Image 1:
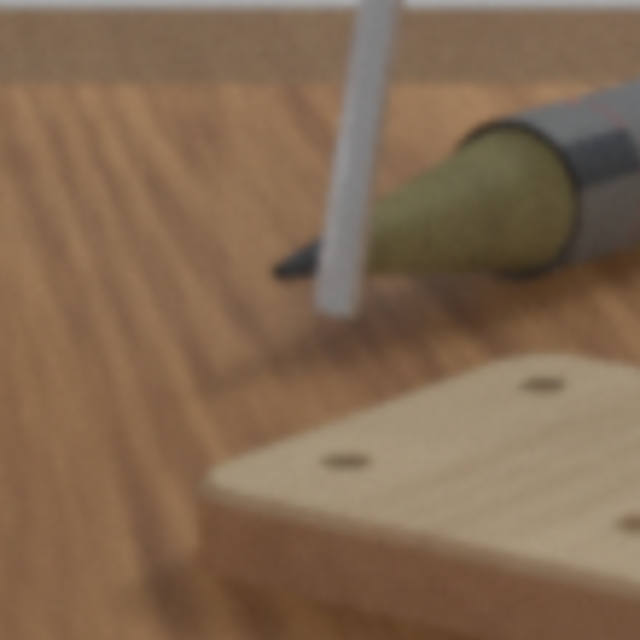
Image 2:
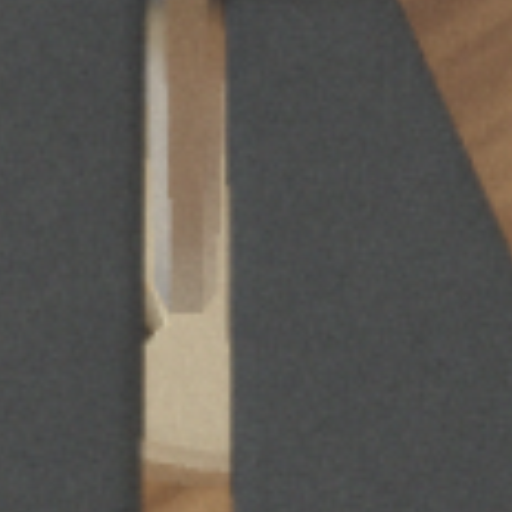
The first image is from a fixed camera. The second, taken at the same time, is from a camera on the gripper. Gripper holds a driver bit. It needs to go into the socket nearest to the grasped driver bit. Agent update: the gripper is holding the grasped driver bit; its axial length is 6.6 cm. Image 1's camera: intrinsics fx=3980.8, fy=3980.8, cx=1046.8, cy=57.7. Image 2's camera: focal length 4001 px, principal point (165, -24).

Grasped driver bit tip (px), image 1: (334, 314)
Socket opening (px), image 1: (345, 460)
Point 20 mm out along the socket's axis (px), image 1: (351, 215)
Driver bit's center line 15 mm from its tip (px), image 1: (363, 125)
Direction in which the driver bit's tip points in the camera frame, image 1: [-0.15, 0.99, 0.00]
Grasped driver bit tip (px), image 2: (186, 288)
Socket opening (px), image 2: (128, 315)
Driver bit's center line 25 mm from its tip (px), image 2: (186, 171)
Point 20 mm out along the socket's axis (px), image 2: (197, 245)
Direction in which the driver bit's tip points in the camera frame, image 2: [0.01, 0.31, 0.95]
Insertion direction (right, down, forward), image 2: [-0.19, 0.27, 0.94]
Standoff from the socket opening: 12.1 mm
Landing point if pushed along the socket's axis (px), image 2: (145, 328)
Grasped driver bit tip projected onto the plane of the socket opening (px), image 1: (330, 462)

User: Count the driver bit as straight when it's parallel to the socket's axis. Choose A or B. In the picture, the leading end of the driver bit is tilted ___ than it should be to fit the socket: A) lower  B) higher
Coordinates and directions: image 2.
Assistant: A

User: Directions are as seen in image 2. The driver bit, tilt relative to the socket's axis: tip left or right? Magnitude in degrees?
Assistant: Right, 12°

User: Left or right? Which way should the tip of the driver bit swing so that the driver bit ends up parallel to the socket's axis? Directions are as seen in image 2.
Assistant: Left

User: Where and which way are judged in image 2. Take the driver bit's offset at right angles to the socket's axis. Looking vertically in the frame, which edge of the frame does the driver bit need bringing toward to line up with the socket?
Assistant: The top edge

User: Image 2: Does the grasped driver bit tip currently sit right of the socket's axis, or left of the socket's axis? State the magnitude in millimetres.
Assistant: Right, 1.0 mm

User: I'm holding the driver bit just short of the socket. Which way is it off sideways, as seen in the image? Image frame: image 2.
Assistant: Right.

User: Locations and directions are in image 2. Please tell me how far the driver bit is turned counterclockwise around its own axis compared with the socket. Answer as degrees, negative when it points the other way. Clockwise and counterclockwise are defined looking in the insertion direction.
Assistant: 9

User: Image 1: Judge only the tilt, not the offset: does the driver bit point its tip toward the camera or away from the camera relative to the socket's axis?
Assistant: Toward

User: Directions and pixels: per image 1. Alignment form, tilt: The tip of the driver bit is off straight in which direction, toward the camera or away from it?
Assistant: The tip is off straight by 9° toward the camera.
